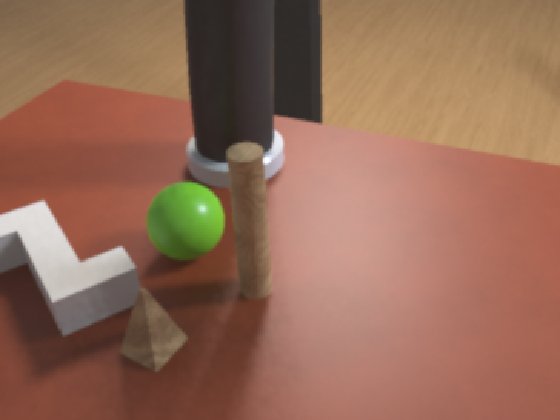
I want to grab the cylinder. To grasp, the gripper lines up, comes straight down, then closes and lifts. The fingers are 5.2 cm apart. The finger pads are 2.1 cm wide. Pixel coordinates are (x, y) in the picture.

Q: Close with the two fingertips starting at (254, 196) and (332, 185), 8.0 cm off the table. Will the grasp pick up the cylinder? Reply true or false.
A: false
